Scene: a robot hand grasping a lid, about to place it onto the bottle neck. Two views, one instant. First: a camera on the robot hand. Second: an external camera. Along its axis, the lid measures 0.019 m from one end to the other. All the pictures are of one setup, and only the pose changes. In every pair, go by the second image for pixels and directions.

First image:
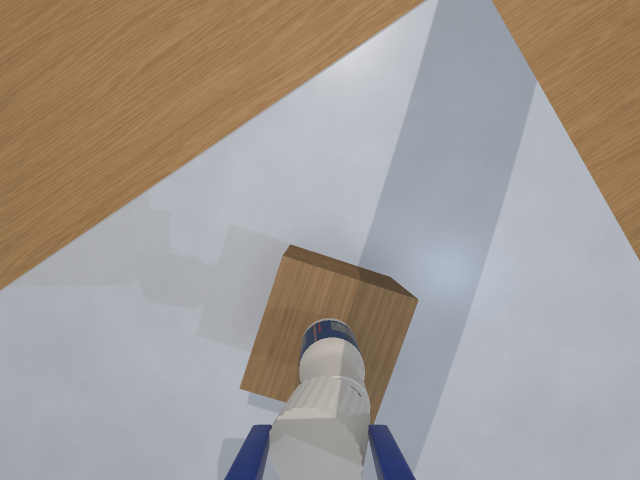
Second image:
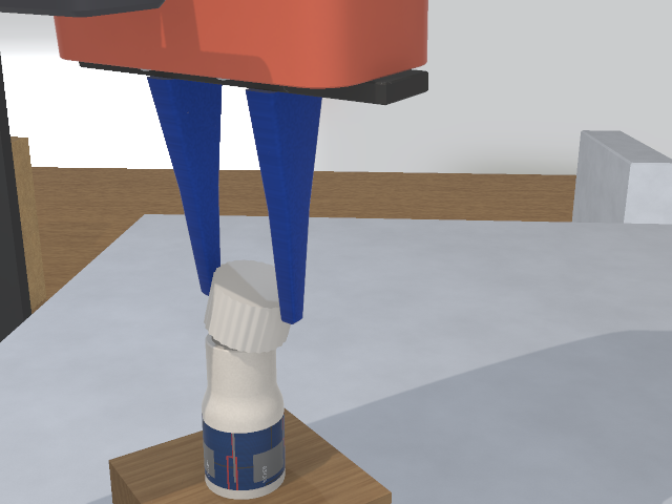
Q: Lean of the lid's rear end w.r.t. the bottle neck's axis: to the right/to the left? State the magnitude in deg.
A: right, 13°

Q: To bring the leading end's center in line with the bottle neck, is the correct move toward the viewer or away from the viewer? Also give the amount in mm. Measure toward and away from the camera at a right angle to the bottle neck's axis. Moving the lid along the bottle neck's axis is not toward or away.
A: away, 2.7 mm

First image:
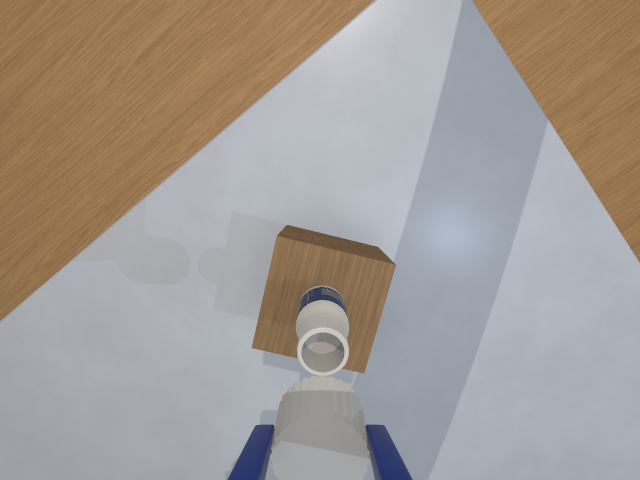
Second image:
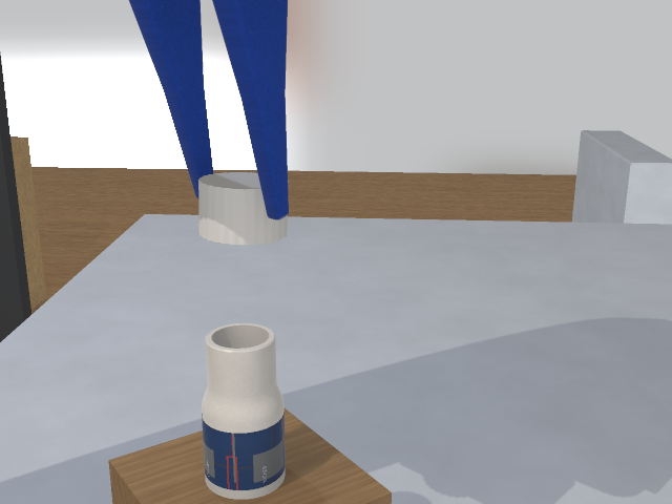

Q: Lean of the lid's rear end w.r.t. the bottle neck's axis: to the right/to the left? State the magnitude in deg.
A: right, 2°

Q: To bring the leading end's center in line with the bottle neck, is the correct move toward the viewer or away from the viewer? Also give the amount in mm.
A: toward, 0.2 mm

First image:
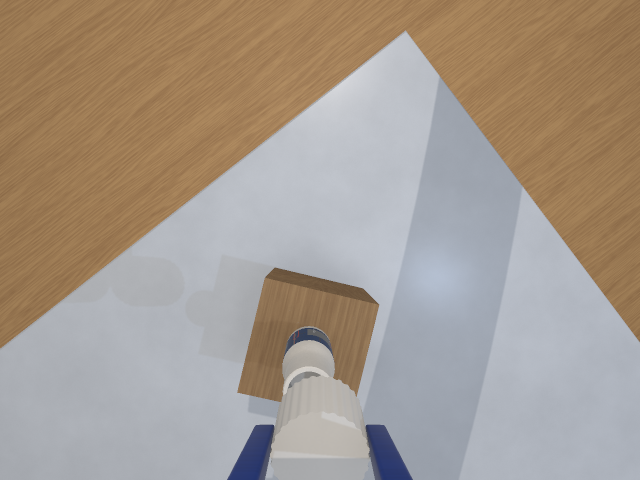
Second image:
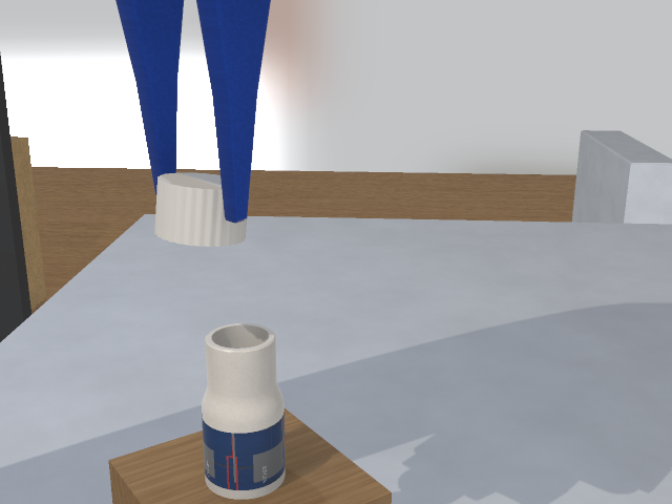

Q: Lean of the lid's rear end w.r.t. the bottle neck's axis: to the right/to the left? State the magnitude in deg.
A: right, 6°

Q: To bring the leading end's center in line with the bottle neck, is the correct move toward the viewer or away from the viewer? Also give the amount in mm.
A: away, 5.1 mm

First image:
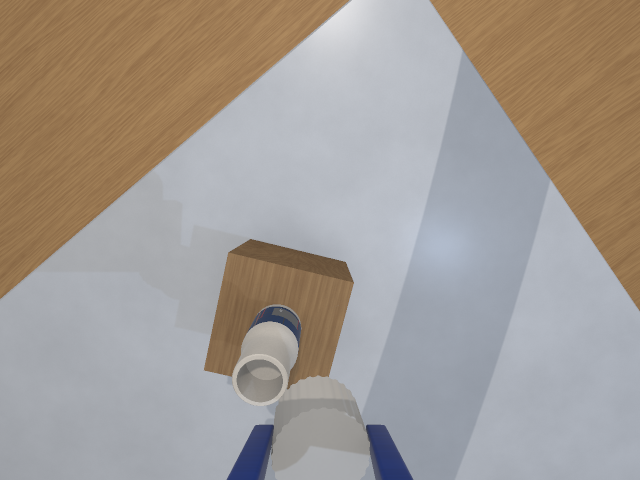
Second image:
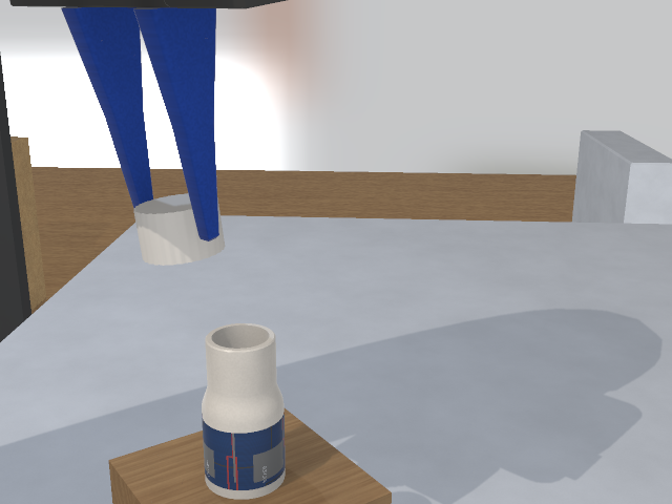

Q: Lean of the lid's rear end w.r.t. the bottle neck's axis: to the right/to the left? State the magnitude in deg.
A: left, 6°

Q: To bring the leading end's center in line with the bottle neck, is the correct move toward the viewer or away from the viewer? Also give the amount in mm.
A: toward, 18.7 mm
